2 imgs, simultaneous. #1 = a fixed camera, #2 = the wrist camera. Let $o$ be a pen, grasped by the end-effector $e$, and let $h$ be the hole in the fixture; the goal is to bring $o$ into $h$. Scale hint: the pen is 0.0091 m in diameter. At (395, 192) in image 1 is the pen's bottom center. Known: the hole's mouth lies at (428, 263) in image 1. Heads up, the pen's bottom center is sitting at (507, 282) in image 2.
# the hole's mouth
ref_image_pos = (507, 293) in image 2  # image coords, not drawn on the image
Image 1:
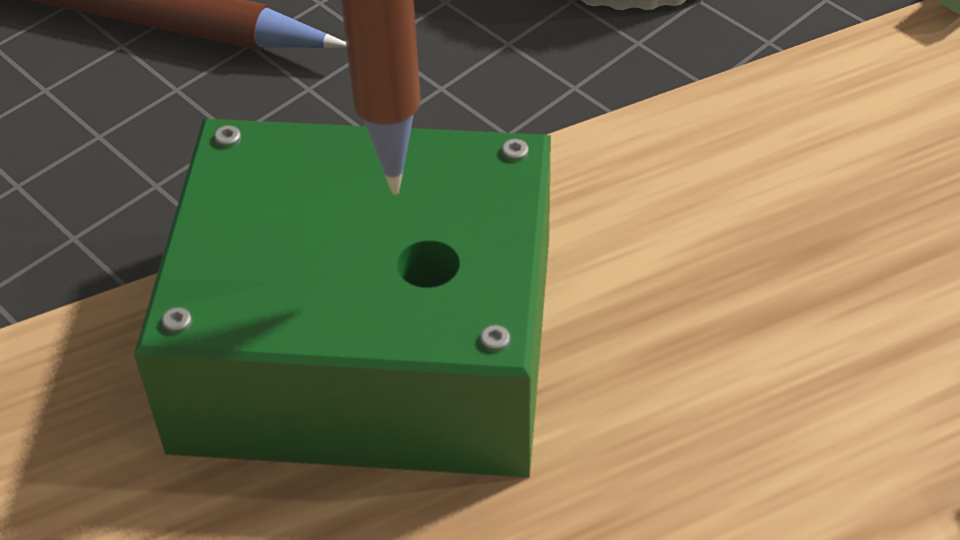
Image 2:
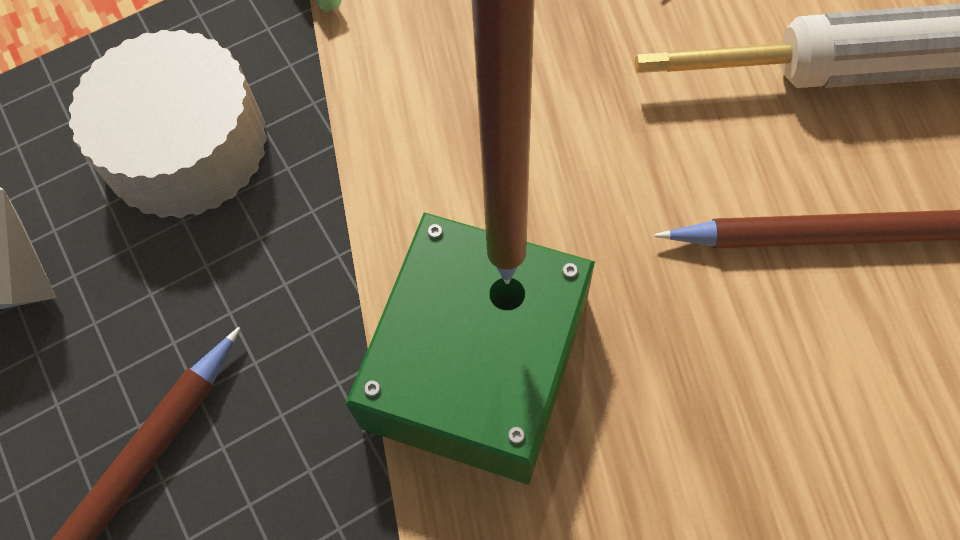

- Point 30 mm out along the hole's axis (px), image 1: (417, 121)
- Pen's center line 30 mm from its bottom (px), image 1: (380, 31)
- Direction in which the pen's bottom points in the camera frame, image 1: [0.02, 0.65, 0.76]
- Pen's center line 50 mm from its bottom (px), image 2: (505, 181)
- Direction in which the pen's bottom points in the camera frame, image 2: [0.03, 0.41, 0.91]
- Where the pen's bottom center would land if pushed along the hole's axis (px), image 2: (507, 307)
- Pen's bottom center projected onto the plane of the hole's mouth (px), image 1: (402, 269)

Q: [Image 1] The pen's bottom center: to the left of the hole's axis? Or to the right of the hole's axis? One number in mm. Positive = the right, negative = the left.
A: -4.0

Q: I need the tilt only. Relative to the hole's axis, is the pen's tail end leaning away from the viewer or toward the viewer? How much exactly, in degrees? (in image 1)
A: 0 degrees

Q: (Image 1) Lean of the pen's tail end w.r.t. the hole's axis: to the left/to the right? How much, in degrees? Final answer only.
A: 0 degrees

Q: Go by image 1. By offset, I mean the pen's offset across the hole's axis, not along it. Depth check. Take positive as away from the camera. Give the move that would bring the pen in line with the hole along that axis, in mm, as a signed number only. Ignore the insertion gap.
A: +0.6

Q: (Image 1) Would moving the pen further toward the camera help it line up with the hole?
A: No

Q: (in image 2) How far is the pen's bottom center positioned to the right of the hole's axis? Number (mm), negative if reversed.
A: 0.0
